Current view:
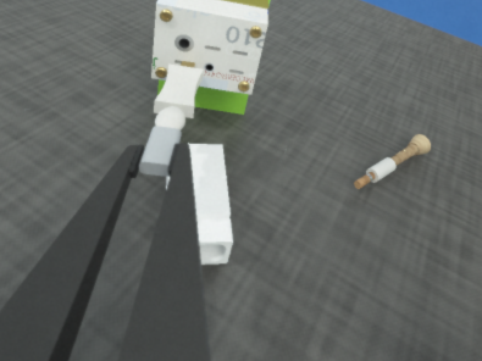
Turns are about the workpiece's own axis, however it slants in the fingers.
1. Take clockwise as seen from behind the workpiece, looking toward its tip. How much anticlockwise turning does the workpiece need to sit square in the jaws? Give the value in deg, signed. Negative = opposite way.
12.6

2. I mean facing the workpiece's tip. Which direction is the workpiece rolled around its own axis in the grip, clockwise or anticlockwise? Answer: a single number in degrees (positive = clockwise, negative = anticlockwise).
-12.6
